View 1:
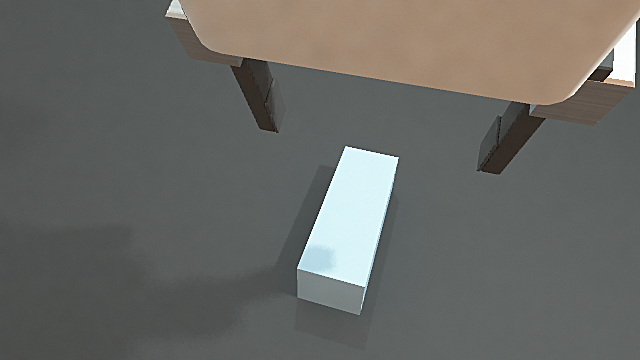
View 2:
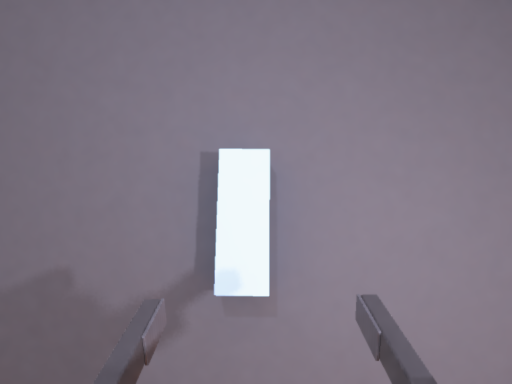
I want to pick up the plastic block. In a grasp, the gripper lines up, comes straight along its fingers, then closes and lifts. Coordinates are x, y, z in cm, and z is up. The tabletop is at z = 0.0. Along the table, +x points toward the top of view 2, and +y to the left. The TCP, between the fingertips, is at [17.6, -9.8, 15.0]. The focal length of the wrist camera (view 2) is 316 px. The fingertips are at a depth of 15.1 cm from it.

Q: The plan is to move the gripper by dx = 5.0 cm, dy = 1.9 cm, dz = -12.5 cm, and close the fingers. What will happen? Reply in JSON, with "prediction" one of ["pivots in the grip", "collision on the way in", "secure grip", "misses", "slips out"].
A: {"prediction": "secure grip"}

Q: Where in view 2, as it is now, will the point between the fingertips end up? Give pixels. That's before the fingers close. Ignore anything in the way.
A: [238, 226]

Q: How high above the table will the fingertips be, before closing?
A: 2.5 cm
